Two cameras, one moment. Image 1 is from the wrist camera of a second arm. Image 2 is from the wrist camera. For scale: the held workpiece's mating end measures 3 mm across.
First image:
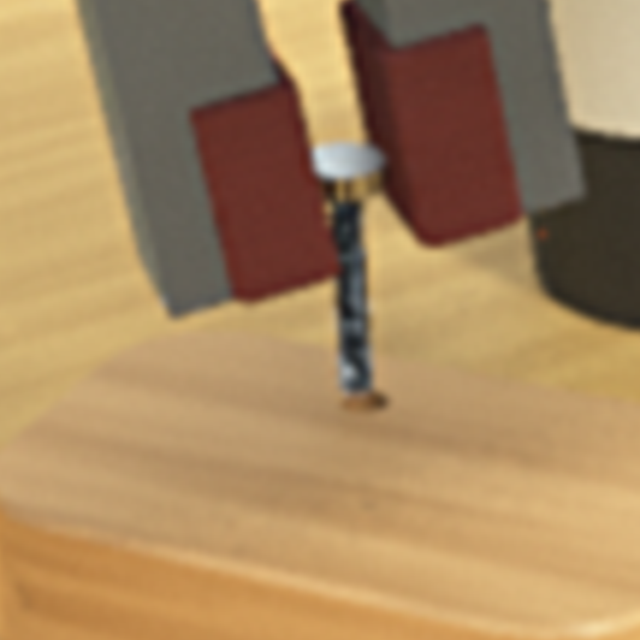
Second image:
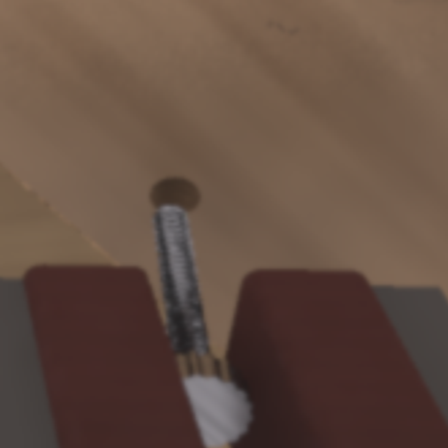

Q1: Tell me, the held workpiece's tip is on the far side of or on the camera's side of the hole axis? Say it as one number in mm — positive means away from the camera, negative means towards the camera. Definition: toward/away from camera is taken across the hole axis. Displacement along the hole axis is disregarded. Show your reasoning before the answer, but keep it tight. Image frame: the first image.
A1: The first image: tip at (356,387), hole at (363,401)
The second image: tip at (170,218), hole at (174,196)
Let g be the gap along the axis, d the offset away from the first image's camera, and s the offset to the right in the first image
s ≈ -0.5 mm
In the first image it looks 1.1 mm out along the axis: 0.9 g + 0.44 d = 1.1
In the second image it looks -0.6 mm across the axis (right is positive): -0.48 d - 0.88 s = -0.6
Solving: g = 0.2 mm, d = 2.2 mm
Answer: 2.2

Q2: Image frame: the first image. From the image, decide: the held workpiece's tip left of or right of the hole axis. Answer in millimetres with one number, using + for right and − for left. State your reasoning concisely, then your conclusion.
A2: Tip at (356,387), hole at (363,401)
Gap along the axis ≈ 0.2 mm
Pushed straight in, it lands at (357,390)
Its miss has a component of 5.8 px left
Scale that way ≈ 11.89 px/mm
Offset = 5.8 / 11.89 = 0.5 mm
Answer: -0.5

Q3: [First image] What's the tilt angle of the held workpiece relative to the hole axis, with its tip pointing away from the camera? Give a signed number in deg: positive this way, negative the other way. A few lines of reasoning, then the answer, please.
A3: Tip at (356,387)
20 mm back along its center line: (344,172)
If it were straight, that would be at (348,169)
The difference has a component of 2.6 px towards the camera
At about 4.54 px/mm, that's 2.6 / 4.54 = 0.6 mm
Its tail end leans asin(0.6 / 20) = 2° that way, so its tip points away from the camera
Answer: 2
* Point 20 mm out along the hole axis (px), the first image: (354,181)
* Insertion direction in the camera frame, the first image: [0.08, 0.95, 0.29]
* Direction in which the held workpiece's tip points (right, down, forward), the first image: [0.10, 0.94, 0.32]
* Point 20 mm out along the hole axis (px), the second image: (196,380)
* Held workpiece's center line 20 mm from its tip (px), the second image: (197,400)
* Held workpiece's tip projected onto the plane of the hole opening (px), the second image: (169,216)

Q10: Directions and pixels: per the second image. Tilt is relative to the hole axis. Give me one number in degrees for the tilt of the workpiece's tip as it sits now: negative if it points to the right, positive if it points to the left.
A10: +2°

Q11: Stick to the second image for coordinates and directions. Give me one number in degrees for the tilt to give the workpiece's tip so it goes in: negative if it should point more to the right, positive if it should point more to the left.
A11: -2°
